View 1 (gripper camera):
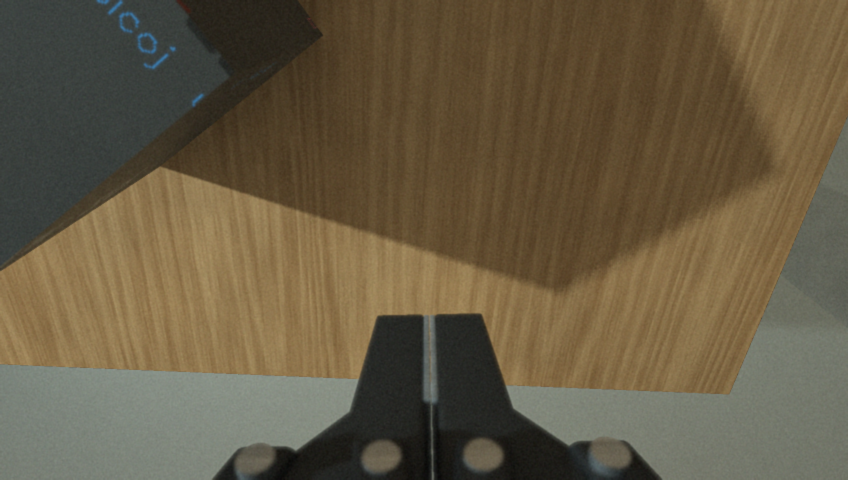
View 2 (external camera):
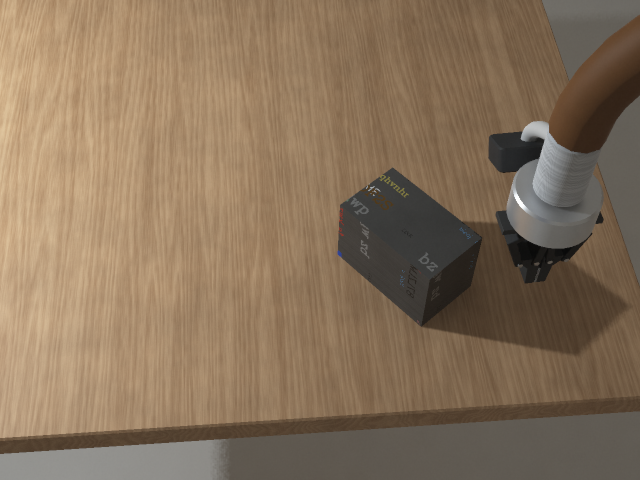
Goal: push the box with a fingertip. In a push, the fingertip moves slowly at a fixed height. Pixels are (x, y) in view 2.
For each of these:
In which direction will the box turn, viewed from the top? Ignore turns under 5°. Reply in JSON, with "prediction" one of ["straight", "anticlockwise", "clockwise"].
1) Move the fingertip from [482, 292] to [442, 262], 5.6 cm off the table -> {"prediction": "straight"}
